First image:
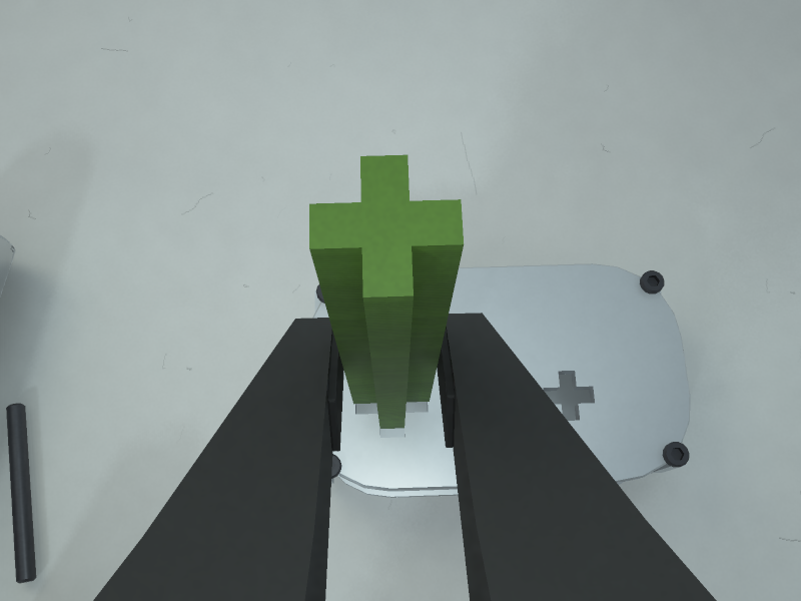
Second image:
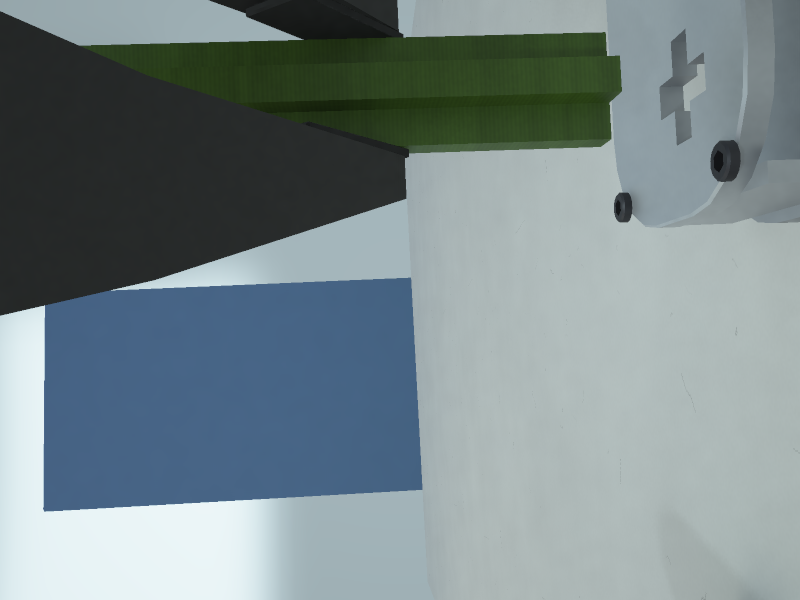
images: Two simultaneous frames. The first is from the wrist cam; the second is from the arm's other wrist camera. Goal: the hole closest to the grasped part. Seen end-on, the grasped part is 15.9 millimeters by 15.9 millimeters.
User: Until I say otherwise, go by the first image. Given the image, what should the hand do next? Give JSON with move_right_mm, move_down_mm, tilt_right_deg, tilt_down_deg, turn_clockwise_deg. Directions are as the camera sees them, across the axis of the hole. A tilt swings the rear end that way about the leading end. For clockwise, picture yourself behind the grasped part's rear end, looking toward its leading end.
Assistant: {"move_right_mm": 0.0, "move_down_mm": 0.0, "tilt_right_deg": 0, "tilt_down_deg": 0, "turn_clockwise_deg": 0}
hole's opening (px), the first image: (391, 401)
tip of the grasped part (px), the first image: (391, 390)
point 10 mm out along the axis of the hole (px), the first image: (391, 392)
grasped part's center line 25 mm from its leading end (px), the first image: (390, 363)
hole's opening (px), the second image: (681, 88)
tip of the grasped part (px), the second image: (603, 90)
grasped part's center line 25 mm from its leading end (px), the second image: (437, 95)
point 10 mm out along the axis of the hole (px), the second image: (615, 90)
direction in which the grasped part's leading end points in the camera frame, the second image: [1.00, -0.04, 0.06]
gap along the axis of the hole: 12.0 mm
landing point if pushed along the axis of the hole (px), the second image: (681, 88)
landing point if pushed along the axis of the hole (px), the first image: (391, 401)
